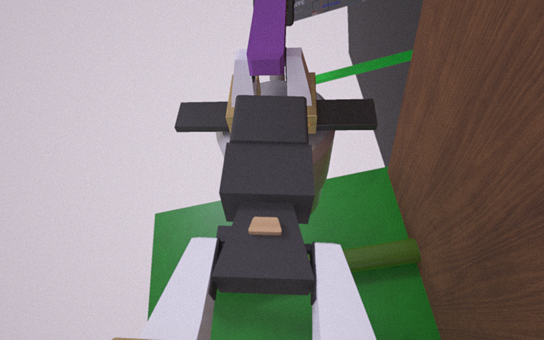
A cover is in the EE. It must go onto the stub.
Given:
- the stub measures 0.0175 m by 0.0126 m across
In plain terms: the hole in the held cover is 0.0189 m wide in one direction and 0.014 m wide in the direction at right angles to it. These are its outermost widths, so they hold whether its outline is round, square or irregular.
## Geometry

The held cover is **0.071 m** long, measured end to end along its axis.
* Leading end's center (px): (271, 116)
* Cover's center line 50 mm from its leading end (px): (266, 222)
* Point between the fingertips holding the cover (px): (265, 244)
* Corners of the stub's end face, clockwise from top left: (250, 59), (279, 59), (280, 74), (252, 75)
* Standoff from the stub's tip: 29.7 mm
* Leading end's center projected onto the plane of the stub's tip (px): (274, 72)
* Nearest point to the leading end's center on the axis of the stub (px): (261, 110)

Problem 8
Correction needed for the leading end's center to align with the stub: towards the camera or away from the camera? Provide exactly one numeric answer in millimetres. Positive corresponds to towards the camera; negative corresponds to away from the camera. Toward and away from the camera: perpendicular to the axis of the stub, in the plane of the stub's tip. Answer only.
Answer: 2.8

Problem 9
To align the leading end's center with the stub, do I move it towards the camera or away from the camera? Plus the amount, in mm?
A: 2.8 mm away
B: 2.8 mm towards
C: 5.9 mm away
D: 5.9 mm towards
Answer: B

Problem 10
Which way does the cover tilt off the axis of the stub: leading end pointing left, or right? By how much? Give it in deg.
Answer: Left, 1°

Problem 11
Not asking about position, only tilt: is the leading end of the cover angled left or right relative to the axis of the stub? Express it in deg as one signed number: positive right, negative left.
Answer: -1

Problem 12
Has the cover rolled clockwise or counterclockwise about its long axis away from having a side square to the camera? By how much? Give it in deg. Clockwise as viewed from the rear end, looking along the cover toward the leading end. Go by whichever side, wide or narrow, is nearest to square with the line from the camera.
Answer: Counterclockwise, 2°

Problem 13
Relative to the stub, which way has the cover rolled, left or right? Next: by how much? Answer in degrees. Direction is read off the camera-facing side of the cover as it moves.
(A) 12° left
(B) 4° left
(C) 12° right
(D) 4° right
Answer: D

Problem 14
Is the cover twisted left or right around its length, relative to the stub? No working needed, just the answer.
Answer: Right
